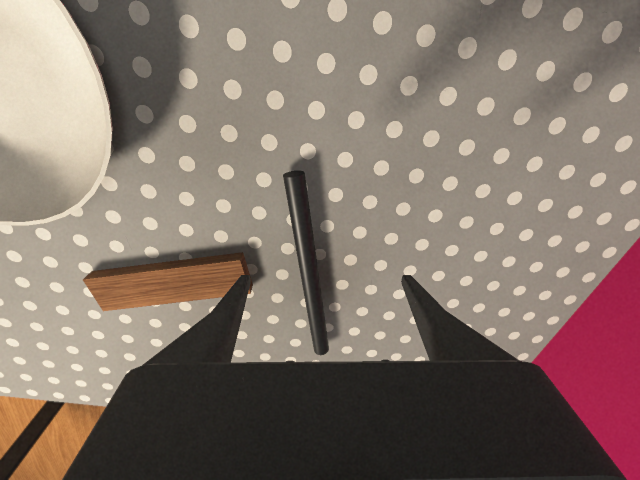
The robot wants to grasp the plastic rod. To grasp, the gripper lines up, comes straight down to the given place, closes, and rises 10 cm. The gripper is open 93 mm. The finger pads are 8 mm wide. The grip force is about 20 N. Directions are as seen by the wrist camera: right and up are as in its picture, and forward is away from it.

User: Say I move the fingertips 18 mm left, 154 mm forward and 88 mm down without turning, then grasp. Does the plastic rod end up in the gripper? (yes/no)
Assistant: yes
